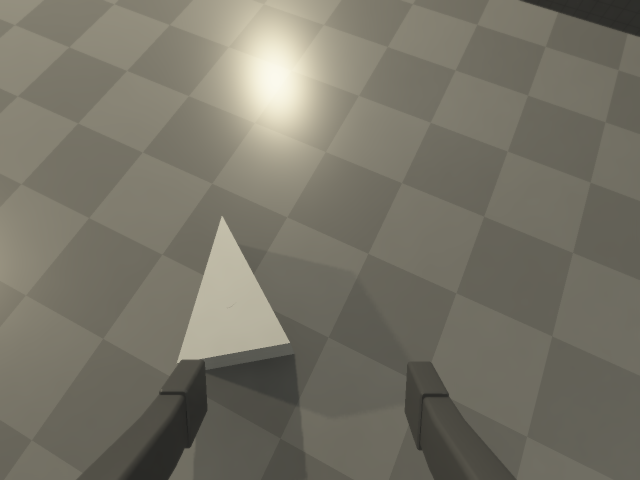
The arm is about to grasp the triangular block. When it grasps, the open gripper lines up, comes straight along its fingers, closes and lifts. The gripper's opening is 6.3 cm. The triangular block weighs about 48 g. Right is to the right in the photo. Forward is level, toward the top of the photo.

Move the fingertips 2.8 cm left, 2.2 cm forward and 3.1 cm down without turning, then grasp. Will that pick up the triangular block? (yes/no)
no
